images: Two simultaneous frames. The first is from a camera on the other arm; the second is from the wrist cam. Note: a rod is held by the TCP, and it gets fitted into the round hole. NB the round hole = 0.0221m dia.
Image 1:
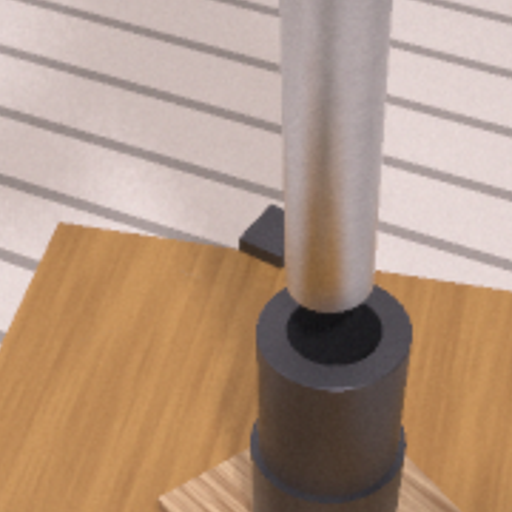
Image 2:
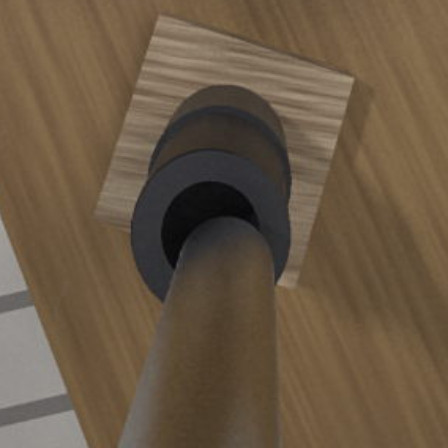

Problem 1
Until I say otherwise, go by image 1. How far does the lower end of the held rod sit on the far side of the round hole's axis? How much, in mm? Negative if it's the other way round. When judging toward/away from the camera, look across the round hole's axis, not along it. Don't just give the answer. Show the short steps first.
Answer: Image 1: tip at (329, 279), round hole at (334, 329)
Image 2: tip at (225, 268), round hole at (210, 233)
Let g be the gap along the axis, d the offset away from image 1's camera, and s the offset to the right in image 1
s ≈ -1.6 mm
In image 1 it looks 11.1 mm out along the axis: 0.69 g + 0.72 d = 11.1
In image 2 it looks 4.3 mm across the axis (right is positive): 0.69 d - 0.72 s = 4.3
Solving: g = 11.3 mm, d = 4.6 mm
=> +4.6
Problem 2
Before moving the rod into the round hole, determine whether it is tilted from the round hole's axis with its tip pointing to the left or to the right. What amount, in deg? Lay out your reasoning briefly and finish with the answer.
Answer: Tip at (329, 279)
50 mm back along its center line: (333, 91)
If it were straight, that would be at (339, 84)
The difference has a component of 5.1 px to the left
At about 5.32 px/mm, that's 5.1 / 5.32 = 1.0 mm
Its rear end leans asin(1.0 / 50) = 1° that way, so its tip points to the right
=> 1° right
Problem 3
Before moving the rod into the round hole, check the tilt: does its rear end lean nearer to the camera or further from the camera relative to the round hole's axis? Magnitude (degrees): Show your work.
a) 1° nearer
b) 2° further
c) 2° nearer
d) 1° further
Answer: Tip at (329, 279)
50 mm back along its center line: (333, 91)
If it were straight, that would be at (339, 84)
The difference has a component of 7.1 px nearer to the camera
At about 3.32 px/mm, that's 7.1 / 3.32 = 2.1 mm
Its rear end leans asin(2.1 / 50) = 2° that way, so its tip points further from the camera
=> c
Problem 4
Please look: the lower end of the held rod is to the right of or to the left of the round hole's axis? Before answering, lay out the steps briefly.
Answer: Tip at (329, 279), round hole at (334, 329)
Gap along the axis ≈ 11.3 mm
Pushed straight in, it lands at (328, 315)
Its miss has a component of 7.1 px to the left
Scale that way ≈ 4.37 px/mm
Offset = 7.1 / 4.37 = 1.6 mm
=> left
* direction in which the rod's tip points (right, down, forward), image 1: [0.04, 0.52, 0.85]
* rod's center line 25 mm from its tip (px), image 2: (219, 319)
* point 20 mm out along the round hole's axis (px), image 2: (204, 270)
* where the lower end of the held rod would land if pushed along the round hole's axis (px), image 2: (227, 247)
